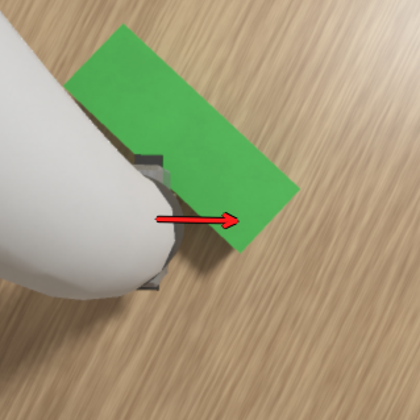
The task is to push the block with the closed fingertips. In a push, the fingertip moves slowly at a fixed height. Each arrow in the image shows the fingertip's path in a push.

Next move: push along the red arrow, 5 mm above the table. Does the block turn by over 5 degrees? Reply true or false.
true
